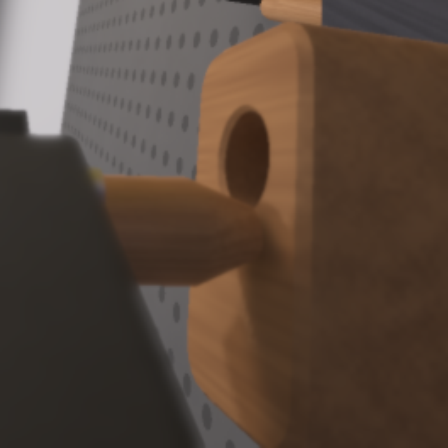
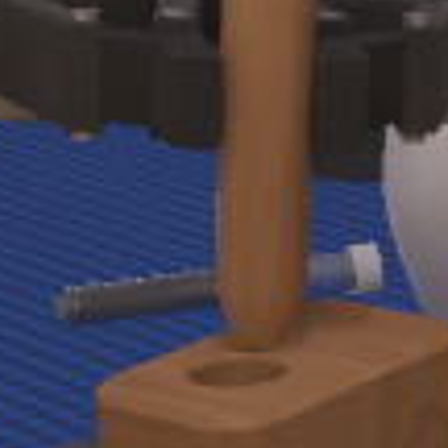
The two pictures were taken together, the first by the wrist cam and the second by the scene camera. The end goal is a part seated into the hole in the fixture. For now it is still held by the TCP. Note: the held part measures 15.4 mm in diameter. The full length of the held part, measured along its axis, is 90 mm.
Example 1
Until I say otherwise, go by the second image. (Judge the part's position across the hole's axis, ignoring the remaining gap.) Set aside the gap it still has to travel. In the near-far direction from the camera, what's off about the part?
It's too far from the camera.

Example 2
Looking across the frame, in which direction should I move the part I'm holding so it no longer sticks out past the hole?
To the left.

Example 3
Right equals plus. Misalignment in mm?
3.9 mm

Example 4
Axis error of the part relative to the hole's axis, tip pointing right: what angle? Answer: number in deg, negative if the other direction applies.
-5.4

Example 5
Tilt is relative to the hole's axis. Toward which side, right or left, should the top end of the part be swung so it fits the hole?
left

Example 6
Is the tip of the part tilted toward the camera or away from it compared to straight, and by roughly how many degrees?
Toward the camera, 4.1°

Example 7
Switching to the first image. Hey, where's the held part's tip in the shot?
[250, 232]

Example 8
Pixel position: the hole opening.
[241, 159]

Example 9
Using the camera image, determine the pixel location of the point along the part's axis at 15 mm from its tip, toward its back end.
[148, 229]

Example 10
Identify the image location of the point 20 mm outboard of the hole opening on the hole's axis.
[117, 141]

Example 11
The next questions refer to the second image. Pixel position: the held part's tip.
[259, 342]

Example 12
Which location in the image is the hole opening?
[237, 369]

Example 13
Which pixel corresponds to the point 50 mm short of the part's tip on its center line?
[267, 43]

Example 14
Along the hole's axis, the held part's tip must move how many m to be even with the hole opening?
0.0006 m

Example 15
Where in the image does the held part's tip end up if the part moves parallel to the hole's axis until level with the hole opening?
[259, 345]

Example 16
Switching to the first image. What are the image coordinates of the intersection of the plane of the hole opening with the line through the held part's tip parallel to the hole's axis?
[254, 232]
